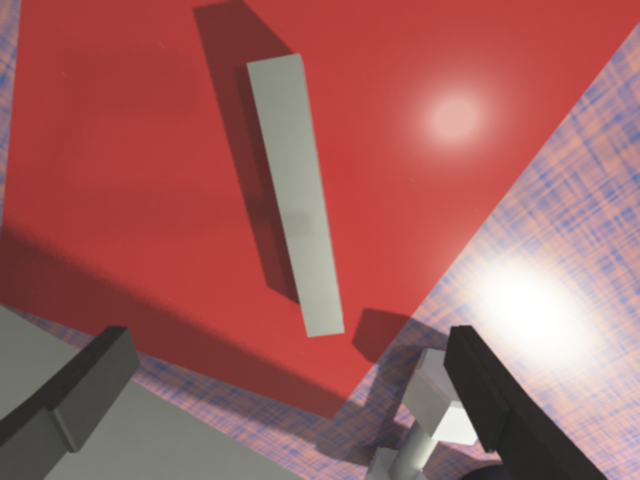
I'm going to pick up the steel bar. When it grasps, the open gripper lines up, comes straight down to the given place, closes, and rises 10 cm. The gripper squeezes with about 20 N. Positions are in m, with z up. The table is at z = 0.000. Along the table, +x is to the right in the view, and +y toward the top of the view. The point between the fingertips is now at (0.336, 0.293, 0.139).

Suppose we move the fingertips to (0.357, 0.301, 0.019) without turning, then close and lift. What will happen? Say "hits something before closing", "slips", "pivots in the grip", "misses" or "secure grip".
secure grip
